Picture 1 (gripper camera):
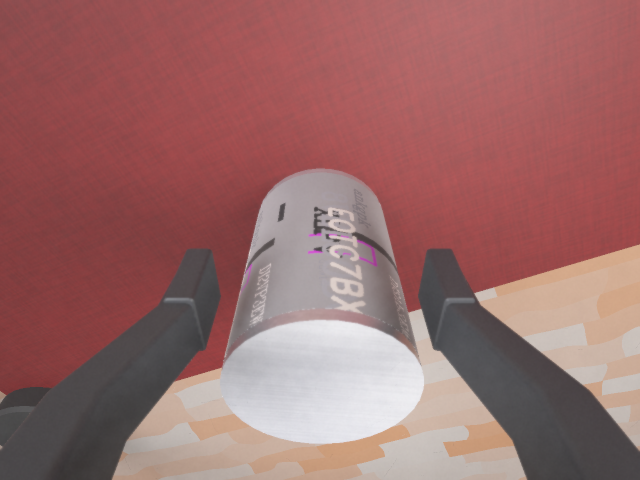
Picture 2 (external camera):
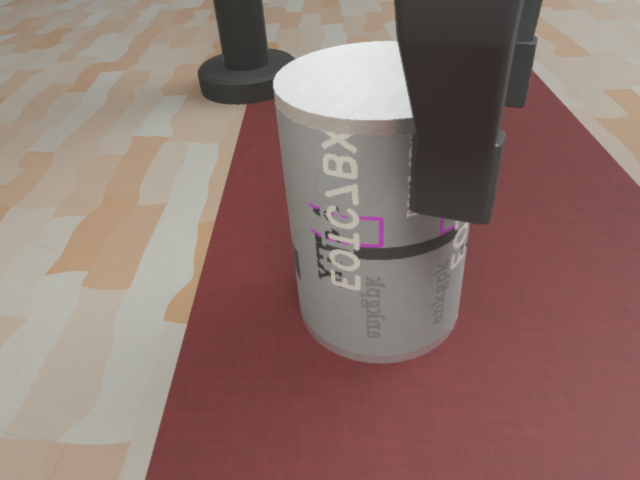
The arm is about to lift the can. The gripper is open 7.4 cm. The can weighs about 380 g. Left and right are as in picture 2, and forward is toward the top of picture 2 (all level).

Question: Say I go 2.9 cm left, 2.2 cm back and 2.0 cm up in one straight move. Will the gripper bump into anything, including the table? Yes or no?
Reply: Yes
